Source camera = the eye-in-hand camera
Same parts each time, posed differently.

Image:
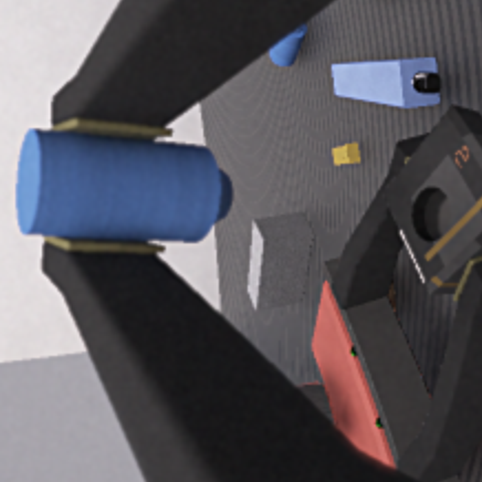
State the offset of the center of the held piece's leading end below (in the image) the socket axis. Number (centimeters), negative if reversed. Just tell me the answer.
0.00
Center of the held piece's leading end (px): (220, 195)
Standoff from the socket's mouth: 6.97 cm

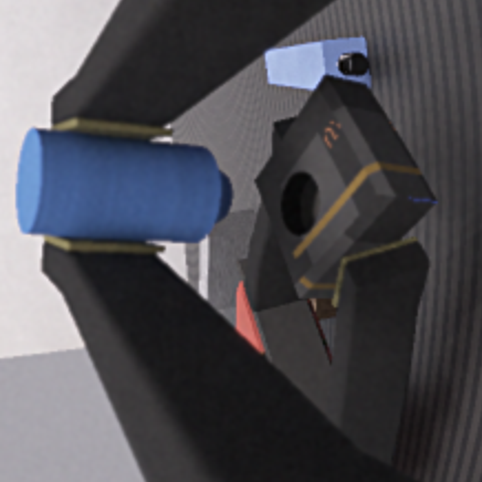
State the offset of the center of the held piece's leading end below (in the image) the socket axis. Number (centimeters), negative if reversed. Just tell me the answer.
0.00
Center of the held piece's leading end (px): (220, 196)
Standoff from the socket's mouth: 2.21 cm
